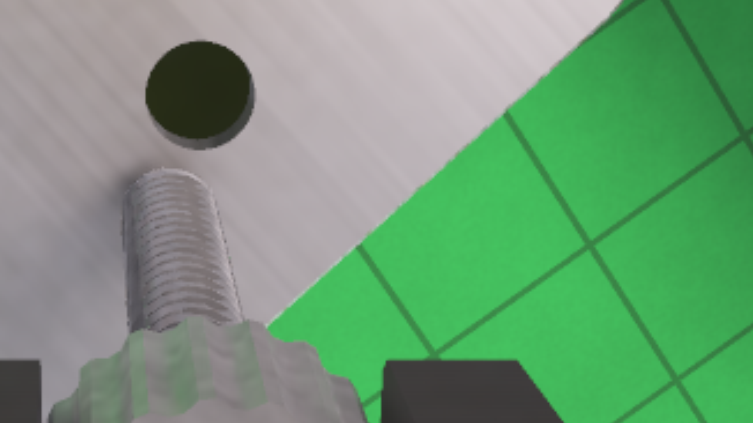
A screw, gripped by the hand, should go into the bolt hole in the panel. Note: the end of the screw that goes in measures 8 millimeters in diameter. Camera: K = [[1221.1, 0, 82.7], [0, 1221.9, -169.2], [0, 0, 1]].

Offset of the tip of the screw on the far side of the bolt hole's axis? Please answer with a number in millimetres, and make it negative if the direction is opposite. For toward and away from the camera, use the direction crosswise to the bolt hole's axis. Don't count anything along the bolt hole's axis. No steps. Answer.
8

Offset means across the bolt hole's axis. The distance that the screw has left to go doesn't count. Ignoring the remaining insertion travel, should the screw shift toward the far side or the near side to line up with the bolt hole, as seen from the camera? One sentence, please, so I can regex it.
It should shift toward the near side.

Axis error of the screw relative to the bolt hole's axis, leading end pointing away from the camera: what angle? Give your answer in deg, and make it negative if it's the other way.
-7

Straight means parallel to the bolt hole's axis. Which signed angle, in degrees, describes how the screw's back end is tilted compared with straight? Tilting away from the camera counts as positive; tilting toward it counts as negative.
+7°

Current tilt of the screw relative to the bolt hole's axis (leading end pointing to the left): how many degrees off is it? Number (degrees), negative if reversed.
-3

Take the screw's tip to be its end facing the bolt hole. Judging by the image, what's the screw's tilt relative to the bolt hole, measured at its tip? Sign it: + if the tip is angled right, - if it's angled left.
3°
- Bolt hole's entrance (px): [200, 95]
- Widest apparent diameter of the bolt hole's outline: 110 px
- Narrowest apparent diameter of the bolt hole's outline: 108 px
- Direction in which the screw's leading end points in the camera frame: [0.00, -0.16, 0.99]
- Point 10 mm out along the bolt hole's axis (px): [214, 129]
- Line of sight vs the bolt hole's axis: 15 degrees
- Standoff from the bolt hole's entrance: 2 mm
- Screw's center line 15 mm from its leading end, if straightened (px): [186, 286]
